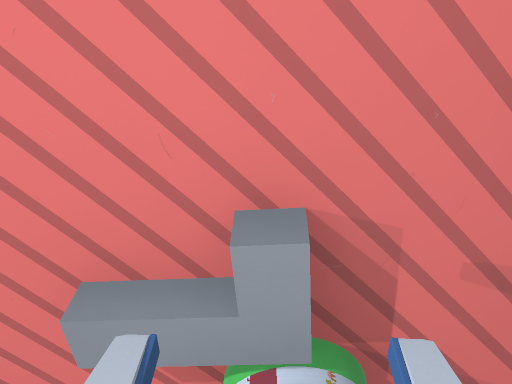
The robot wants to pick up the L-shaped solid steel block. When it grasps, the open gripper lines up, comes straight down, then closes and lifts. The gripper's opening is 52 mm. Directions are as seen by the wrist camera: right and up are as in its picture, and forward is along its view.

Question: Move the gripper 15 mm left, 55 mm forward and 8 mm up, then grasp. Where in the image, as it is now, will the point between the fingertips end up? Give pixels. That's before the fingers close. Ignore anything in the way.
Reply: (223, 266)

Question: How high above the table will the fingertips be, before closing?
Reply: 8 mm

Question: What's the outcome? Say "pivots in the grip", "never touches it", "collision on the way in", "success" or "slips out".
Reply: collision on the way in
